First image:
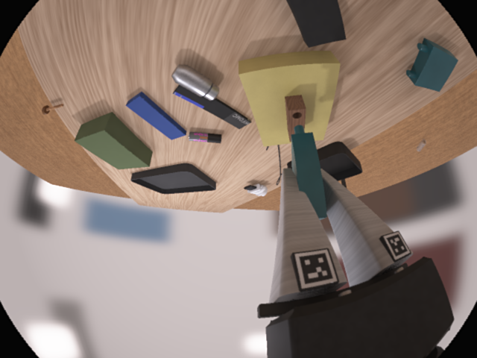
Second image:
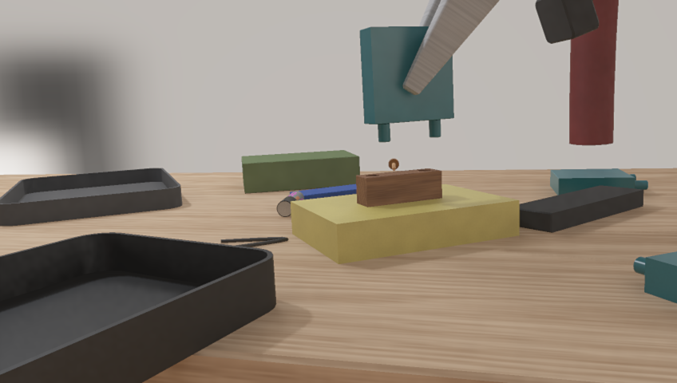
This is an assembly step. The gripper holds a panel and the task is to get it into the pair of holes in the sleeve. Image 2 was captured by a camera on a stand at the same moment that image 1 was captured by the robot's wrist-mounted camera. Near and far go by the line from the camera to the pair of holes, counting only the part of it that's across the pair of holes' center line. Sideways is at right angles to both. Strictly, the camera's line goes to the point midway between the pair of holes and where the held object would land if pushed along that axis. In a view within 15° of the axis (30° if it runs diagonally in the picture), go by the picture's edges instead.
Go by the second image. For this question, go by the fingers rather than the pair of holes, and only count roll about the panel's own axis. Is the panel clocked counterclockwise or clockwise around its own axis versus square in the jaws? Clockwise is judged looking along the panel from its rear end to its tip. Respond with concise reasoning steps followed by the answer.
Across its tip, its midline runs from x=379, y=142 to x=440, y=136
Square in the fingers, that would run from x=376, y=141 to x=444, y=137
So it's rolled about 17° counterclockwise
Final answer: Counterclockwise
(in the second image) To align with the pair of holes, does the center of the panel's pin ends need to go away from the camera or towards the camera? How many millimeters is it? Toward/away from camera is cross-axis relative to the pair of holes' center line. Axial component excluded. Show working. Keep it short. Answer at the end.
The second image: tip at x=410, y=139, pair of holes at x=399, y=172
The first image: tip at x=298, y=139, pair of holes at x=297, y=127
Let g be the gap along the axis, d the offset away from the second image's camera, and s the offset to the right in the second image
s ≈ 8.5 mm
In the second image it looks 23.0 mm out along the axis: 0.99 g + 0.13 d = 23.0
In the first image it looks -1.3 mm across the axis (right is positive): -0.8 d + 0.59 s = -1.3
Solving: g = 22.2 mm, d = 7.9 mm
Final answer: Towards, 7.9 mm
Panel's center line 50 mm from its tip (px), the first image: x=306, y=190
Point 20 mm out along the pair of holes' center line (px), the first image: x=300, y=143
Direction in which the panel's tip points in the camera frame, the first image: [-0.01, -0.95, 0.32]
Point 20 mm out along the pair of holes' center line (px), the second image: x=398, y=144
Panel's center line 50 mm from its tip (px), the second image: x=407, y=66
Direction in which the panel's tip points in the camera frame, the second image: [0.06, 0.99, 0.15]
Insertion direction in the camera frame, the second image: [0.04, 0.99, 0.15]
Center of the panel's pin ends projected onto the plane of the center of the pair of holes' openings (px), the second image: x=411, y=171
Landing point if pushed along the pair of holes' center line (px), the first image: x=294, y=121
